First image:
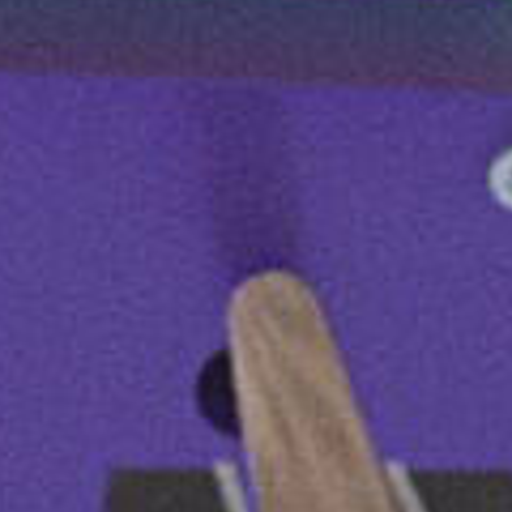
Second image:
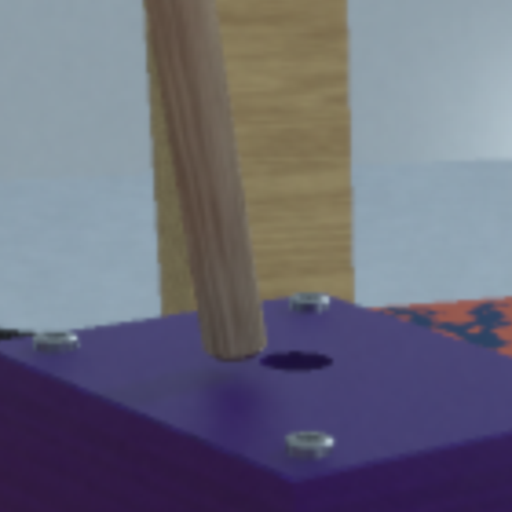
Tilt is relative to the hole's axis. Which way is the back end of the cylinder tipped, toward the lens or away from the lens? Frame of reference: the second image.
Toward the lens
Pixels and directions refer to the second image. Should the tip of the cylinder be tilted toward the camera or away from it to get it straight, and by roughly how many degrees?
Toward the camera, 7.9°
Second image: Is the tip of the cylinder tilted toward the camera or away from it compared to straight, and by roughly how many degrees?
Away from the camera, 7.9°
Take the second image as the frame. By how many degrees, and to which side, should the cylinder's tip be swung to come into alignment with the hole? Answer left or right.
5.8 degrees, left
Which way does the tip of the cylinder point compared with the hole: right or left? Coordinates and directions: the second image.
Right
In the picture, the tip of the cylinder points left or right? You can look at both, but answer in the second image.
right
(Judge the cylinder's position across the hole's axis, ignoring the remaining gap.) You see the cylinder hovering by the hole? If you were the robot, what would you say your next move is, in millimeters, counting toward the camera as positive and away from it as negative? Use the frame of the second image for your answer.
-2.3 mm
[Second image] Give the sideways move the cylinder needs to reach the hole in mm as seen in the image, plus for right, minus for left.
+5.7 mm
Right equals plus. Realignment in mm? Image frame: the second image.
5.7 mm
